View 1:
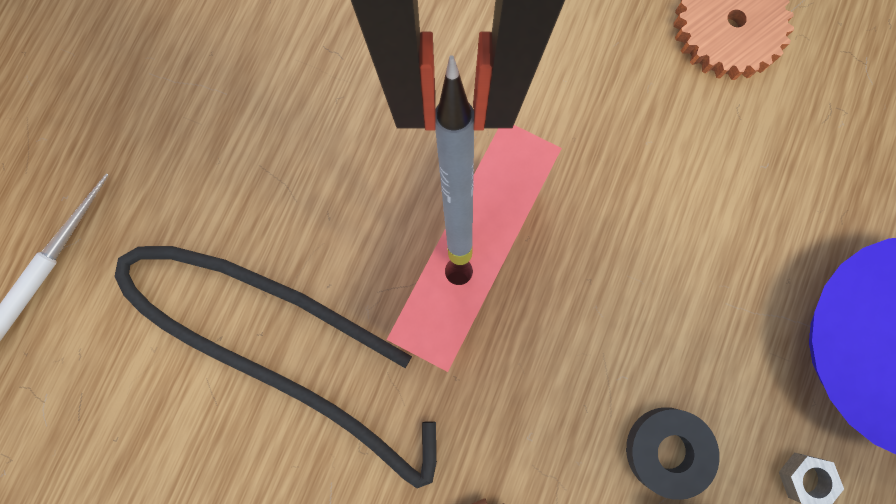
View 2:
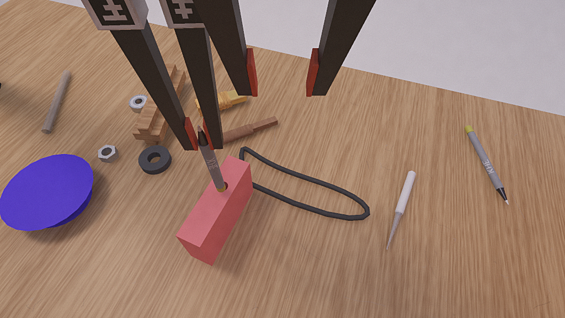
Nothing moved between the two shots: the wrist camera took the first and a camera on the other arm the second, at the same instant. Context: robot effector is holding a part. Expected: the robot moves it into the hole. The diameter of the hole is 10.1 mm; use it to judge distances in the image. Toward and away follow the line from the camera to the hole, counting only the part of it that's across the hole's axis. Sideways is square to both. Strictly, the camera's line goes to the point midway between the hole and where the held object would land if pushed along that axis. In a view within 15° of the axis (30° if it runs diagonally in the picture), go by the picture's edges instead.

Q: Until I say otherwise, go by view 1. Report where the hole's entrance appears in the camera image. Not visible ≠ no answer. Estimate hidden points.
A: [458, 271]
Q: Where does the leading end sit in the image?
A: [460, 254]
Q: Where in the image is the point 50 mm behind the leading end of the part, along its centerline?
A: [457, 197]
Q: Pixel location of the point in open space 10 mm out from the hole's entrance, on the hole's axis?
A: [459, 267]
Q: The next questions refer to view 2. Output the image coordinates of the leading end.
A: [221, 188]
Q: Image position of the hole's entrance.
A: [222, 186]
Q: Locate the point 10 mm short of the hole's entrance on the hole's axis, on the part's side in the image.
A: [221, 180]
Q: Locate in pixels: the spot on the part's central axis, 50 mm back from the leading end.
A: [213, 167]
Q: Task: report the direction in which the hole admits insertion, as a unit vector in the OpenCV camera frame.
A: [-0.01, 0.56, 0.83]
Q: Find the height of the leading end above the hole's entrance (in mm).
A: 5.3 mm
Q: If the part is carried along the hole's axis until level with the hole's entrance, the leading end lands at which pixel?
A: [222, 191]
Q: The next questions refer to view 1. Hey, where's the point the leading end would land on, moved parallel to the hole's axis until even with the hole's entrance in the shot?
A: [459, 256]
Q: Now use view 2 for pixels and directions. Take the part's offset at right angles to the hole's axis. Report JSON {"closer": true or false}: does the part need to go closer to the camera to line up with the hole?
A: {"closer": false}
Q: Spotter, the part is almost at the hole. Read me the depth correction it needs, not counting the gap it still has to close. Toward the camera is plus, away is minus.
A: -4.9 mm
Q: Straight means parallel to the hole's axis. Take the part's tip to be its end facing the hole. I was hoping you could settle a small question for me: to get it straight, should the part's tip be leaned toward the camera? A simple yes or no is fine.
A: Yes
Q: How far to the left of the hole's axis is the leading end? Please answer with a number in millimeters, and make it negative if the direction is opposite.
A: 1.9
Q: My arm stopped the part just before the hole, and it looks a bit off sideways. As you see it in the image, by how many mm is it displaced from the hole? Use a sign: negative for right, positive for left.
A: +1.9 mm
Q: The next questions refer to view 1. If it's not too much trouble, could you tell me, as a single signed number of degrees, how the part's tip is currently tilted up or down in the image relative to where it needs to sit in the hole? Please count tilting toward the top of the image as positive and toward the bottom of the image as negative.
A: -10°
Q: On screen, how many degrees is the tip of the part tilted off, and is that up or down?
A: 10°, down
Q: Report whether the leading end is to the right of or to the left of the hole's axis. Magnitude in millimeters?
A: right, 0.4 mm
